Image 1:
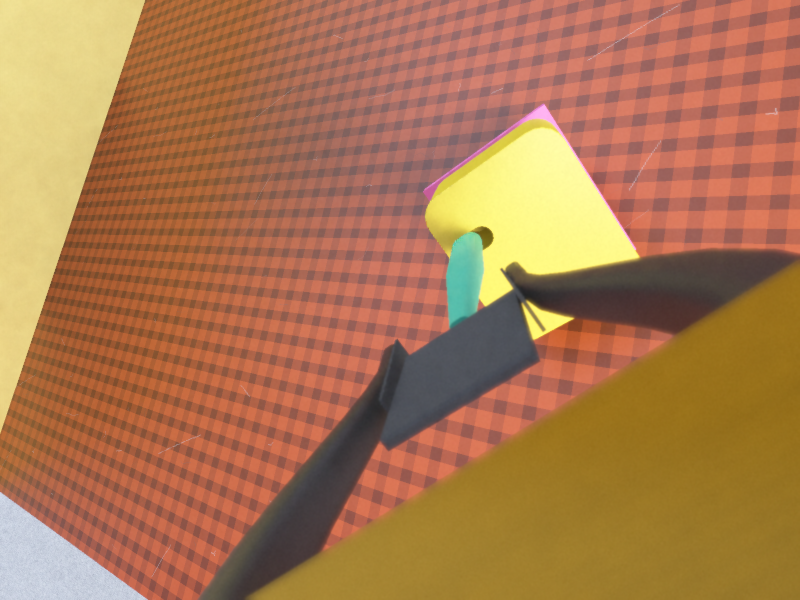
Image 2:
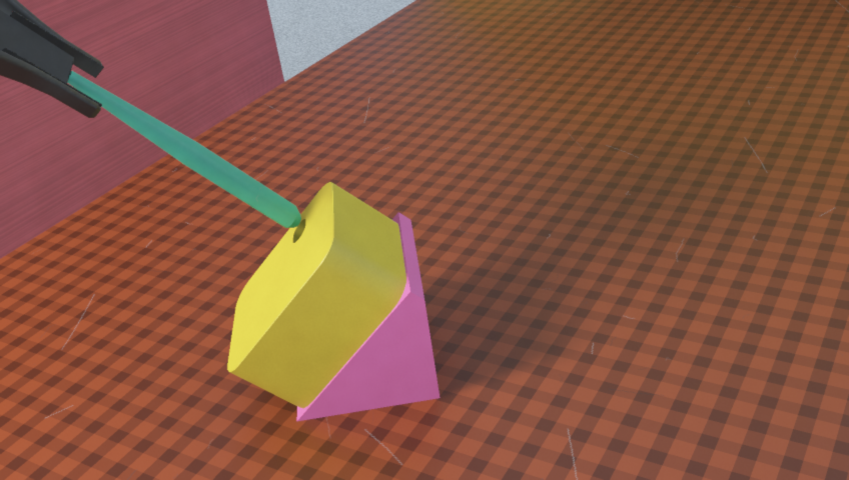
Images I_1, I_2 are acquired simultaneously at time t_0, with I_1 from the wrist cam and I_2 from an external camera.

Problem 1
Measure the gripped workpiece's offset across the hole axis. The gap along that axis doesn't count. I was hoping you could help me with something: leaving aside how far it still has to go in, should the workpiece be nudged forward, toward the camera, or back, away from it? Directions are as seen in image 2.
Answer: forward
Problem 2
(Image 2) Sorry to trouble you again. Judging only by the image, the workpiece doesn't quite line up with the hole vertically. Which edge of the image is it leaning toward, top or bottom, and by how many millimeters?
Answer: Top, 3.4 mm
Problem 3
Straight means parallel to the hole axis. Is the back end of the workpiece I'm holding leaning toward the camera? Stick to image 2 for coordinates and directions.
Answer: Yes.
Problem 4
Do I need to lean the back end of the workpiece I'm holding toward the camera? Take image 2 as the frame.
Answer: No.
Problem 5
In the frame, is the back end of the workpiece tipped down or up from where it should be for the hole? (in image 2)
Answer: up
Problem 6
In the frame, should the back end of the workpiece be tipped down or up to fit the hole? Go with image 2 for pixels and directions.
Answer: down
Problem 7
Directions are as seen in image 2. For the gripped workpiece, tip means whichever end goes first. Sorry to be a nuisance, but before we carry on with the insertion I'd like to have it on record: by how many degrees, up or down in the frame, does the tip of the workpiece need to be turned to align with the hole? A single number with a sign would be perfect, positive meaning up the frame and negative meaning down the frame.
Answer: +2°
